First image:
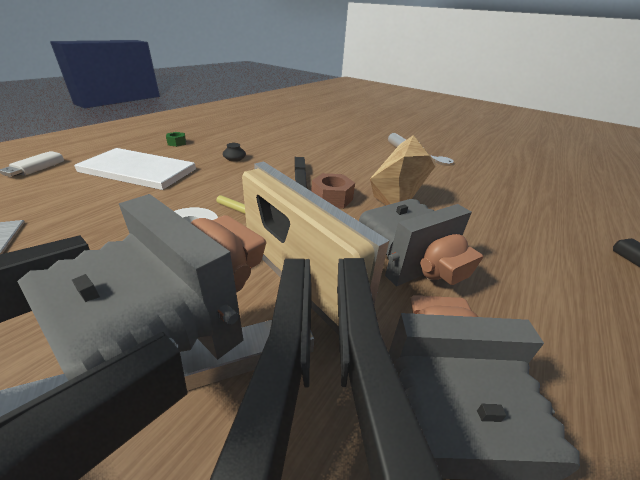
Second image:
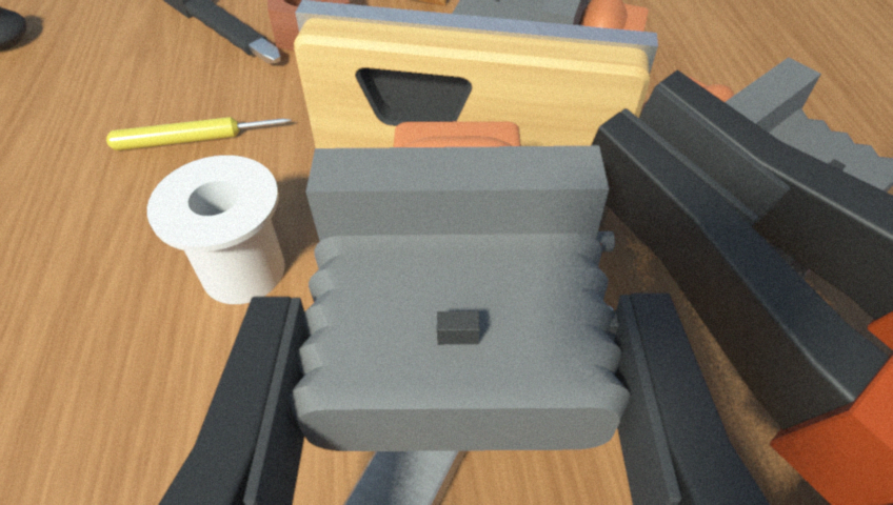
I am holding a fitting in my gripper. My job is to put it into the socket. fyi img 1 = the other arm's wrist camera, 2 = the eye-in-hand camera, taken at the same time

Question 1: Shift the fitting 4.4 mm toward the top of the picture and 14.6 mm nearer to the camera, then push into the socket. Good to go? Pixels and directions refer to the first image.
No. That move goes the wrong way. Swing the fitting's tail end 5 degrees toward the top of the picture and 7 degrees further from the camera, pivoting on its tip. Shift the fitting 4.4 mm toward the top of the picture and 14.6 mm further from the camera. Then push it straight in.
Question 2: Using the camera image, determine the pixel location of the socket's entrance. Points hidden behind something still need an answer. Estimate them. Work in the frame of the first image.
(272, 220)
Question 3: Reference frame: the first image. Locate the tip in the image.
(246, 240)
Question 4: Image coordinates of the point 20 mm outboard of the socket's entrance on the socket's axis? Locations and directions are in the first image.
(235, 234)
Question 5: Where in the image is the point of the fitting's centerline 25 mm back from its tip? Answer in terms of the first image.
(190, 268)
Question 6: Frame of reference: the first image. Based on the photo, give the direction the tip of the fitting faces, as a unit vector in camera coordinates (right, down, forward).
[0.66, -0.40, 0.63]
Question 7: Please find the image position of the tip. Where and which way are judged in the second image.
(457, 146)
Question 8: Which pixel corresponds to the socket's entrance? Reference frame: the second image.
(414, 101)
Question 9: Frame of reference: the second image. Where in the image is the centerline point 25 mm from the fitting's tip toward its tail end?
(457, 230)
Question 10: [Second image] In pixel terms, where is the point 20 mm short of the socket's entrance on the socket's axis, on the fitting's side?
(398, 153)
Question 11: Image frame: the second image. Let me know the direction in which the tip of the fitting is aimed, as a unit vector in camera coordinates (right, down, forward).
[0.00, -0.78, 0.62]
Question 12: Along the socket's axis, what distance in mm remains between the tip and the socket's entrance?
21.5 mm
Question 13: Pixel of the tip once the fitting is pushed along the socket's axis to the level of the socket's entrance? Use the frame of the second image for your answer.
(469, 89)
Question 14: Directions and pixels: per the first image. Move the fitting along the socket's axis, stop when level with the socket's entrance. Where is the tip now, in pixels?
(289, 224)
